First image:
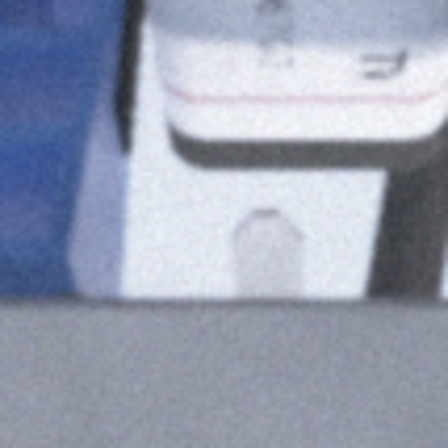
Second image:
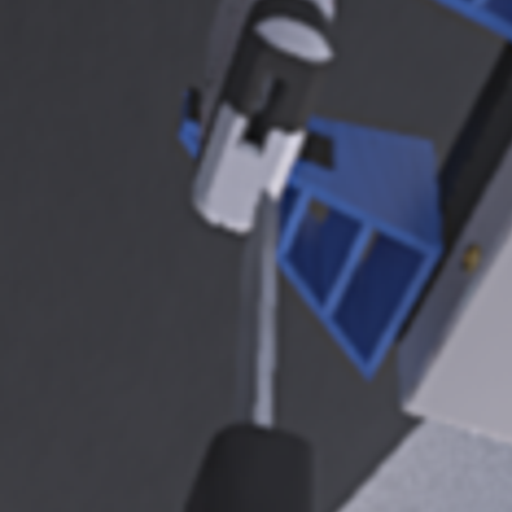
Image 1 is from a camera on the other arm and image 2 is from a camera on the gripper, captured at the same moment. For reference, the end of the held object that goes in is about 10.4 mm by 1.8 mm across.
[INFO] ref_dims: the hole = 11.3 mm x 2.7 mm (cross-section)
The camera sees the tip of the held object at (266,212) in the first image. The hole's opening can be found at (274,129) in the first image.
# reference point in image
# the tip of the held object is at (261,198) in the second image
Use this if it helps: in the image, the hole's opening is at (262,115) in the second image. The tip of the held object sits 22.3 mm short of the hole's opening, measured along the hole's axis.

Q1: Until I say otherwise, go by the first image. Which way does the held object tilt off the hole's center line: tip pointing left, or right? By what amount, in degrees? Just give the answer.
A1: 0 deg
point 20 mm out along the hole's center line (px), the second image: (257,197)
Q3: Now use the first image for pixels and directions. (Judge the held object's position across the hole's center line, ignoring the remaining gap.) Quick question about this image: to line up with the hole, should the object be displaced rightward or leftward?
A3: It should be displaced rightward.
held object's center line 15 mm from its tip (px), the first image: (268,261)
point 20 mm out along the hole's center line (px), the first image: (277,204)
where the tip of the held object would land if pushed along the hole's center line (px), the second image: (266,106)
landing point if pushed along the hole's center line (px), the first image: (261,129)
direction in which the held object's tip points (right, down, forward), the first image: [0.00, -0.62, -0.78]
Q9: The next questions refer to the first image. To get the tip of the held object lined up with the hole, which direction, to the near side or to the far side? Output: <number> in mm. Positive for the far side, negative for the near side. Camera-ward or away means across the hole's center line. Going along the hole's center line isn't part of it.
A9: 0.0
